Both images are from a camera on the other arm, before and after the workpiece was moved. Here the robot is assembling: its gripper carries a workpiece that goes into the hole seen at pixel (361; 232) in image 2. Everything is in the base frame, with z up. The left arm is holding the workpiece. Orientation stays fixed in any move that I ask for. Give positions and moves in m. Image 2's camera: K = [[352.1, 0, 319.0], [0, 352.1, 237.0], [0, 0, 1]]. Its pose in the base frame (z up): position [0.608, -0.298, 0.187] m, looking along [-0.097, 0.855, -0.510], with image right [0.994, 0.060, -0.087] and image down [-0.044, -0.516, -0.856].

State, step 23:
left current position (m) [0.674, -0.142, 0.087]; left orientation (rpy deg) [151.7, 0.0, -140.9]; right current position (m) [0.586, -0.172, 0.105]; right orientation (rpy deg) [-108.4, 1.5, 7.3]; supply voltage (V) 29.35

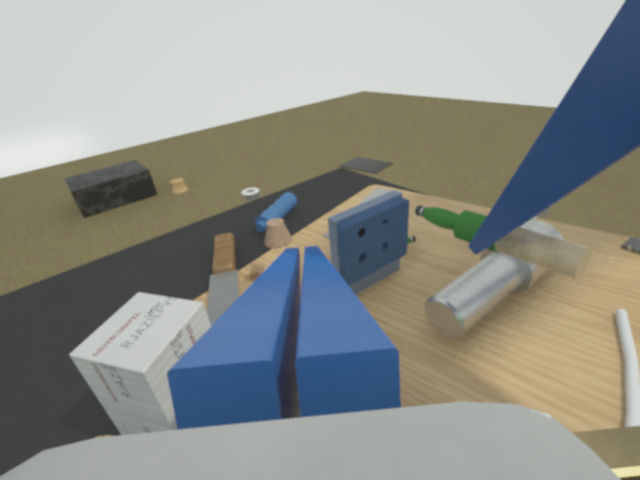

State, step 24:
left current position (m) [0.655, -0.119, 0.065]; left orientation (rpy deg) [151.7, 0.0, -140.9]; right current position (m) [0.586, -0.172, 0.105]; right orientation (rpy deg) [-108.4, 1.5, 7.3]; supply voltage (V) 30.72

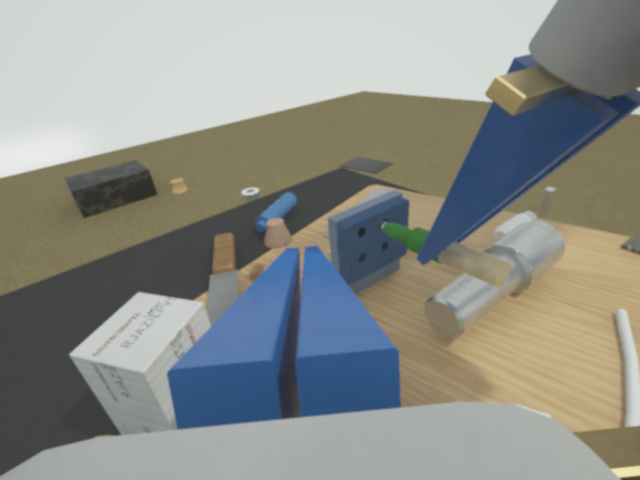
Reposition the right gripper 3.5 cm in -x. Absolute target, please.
[0.551, -0.172, 0.105]

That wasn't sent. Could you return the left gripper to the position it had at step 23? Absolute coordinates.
[0.674, -0.142, 0.087]

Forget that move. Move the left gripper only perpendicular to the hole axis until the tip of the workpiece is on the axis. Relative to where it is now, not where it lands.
[-0.006, -0.005, -0.007]
